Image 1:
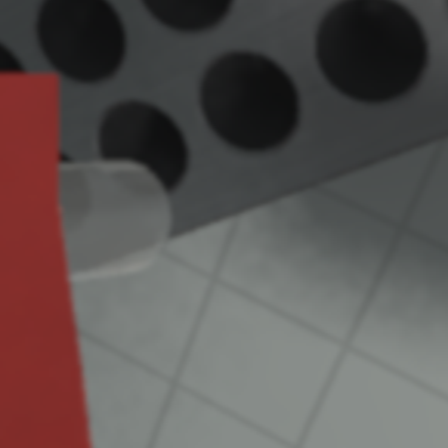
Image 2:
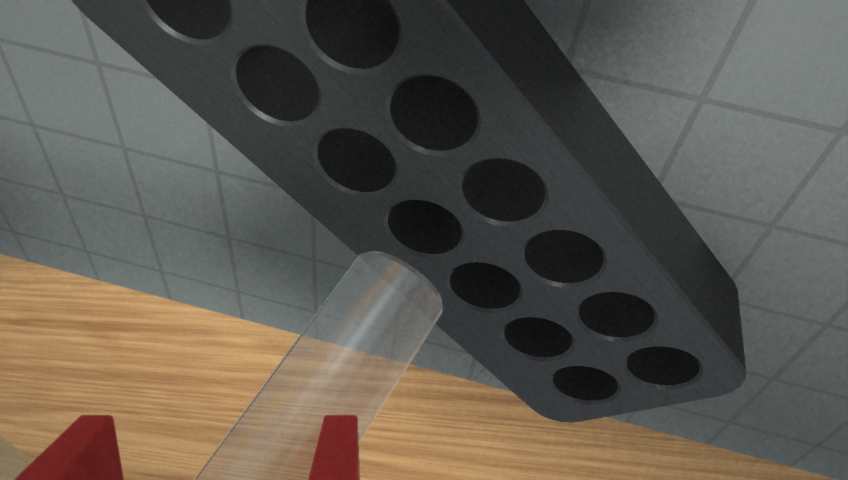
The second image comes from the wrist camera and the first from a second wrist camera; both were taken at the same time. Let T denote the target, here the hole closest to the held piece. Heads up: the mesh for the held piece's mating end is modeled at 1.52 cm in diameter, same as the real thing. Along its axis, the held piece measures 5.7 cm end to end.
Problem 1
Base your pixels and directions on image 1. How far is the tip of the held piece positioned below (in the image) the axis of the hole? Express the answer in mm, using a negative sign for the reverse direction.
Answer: 3.7

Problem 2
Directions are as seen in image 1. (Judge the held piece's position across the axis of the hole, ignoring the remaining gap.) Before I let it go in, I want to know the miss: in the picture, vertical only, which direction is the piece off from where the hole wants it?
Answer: Down

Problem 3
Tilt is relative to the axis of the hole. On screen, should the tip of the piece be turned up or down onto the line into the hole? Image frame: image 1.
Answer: up

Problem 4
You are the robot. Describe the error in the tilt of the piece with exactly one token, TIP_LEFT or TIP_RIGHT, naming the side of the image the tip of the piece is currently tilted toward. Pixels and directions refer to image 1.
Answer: TIP_RIGHT

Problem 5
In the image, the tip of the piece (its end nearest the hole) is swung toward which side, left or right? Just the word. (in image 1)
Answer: right
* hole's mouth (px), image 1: (246, 104)
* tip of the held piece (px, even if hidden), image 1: (127, 216)
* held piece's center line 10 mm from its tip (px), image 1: (86, 220)
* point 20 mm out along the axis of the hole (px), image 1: (197, 150)
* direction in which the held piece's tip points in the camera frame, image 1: [0.57, -0.05, 0.82]
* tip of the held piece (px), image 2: (402, 280)
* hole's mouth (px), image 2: (432, 117)
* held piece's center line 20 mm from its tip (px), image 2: (325, 392)
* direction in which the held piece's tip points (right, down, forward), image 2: [0.52, -0.75, 0.42]
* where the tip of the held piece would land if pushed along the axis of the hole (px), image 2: (453, 131)
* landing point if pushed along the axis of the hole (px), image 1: (226, 121)
